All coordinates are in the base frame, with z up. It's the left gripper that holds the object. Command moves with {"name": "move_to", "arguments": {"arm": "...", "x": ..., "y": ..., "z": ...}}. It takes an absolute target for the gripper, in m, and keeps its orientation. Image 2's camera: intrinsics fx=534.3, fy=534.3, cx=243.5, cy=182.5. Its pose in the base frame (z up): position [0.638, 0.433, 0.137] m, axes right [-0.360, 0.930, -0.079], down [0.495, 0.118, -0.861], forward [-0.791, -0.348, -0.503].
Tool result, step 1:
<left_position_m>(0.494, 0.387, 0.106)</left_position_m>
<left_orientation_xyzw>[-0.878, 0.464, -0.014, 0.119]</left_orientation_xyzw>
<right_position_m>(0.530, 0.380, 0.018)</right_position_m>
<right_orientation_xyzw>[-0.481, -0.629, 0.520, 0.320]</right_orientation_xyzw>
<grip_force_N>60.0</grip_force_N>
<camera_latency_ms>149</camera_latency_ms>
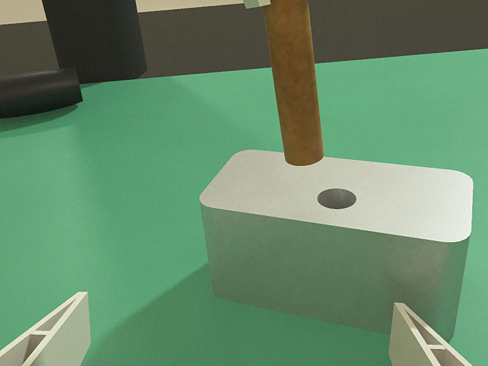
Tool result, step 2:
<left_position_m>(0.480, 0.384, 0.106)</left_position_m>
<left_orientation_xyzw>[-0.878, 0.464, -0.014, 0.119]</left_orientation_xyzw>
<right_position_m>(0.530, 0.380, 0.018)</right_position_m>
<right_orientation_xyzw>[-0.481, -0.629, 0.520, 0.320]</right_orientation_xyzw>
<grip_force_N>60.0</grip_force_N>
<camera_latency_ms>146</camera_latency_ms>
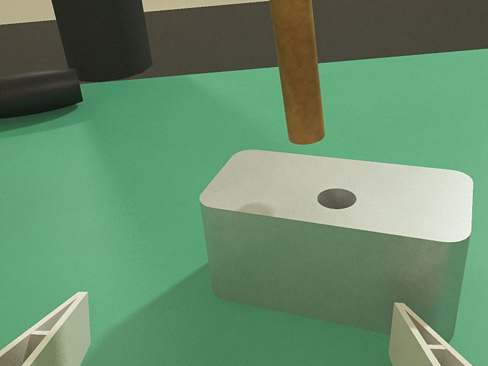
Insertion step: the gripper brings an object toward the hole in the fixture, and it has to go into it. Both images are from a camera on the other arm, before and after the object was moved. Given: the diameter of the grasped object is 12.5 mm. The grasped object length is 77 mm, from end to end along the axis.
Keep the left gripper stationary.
{"name": "move_to", "arguments": {"arm": "left", "x": 0.480, "y": 0.384, "z": 0.106}}

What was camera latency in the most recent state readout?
146 ms
